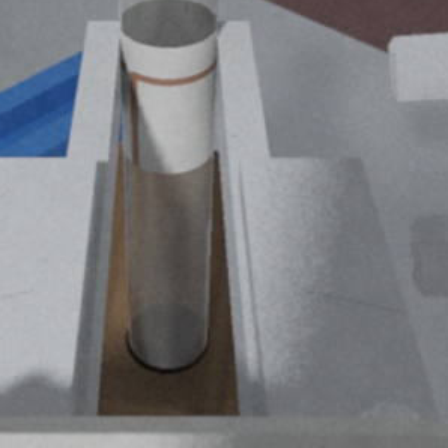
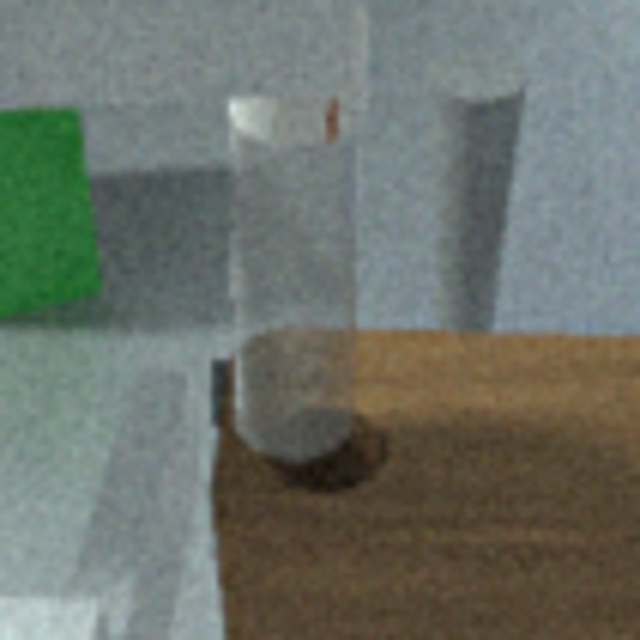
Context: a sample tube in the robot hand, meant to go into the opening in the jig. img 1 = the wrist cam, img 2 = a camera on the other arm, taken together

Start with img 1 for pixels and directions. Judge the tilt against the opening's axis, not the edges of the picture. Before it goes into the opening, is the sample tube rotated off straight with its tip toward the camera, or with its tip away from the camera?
It's rotated with its tip toward the camera.
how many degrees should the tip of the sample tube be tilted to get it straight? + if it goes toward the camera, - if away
-2°
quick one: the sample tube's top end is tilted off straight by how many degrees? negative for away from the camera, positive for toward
-2°
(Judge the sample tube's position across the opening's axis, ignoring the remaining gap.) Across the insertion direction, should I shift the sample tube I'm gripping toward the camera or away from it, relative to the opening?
I should shift it away from the camera.
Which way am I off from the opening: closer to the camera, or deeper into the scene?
Closer to the camera.
